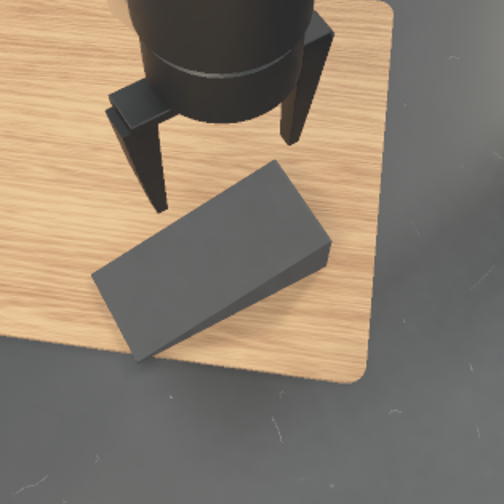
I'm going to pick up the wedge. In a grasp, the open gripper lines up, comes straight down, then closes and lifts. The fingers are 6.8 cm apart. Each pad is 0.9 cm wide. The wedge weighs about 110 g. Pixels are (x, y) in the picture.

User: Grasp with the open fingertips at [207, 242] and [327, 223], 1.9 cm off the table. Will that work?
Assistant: No.
